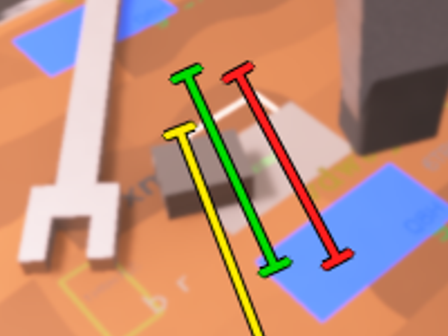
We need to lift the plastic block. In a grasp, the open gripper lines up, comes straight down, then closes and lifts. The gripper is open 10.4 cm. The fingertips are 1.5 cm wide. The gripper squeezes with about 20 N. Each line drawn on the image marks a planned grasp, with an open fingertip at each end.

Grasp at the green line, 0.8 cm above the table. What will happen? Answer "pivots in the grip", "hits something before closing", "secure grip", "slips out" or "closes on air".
secure grip
